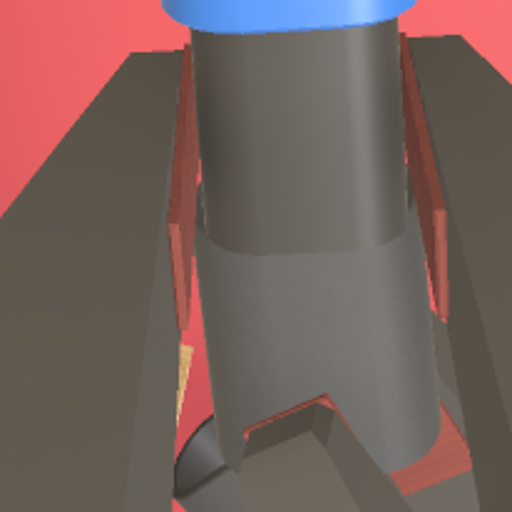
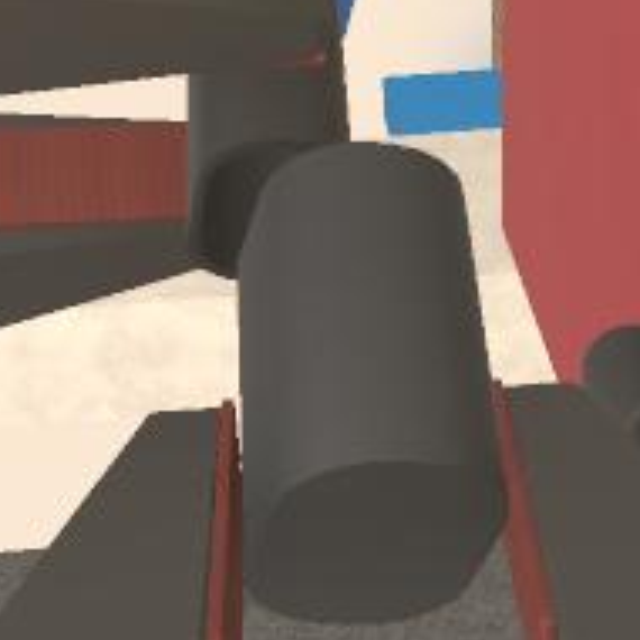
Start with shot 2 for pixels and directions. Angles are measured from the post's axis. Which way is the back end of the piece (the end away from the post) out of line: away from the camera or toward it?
Toward it

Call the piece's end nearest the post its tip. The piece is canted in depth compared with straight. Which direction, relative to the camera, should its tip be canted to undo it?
Toward the camera

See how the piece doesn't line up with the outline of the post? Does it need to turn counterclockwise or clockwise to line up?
counterclockwise

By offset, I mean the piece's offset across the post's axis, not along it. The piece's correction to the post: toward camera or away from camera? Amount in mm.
Toward camera, 1 mm.

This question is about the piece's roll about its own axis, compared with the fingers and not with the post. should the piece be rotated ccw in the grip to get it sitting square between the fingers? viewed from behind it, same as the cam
yes

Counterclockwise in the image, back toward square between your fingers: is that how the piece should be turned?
Yes

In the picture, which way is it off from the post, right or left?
right
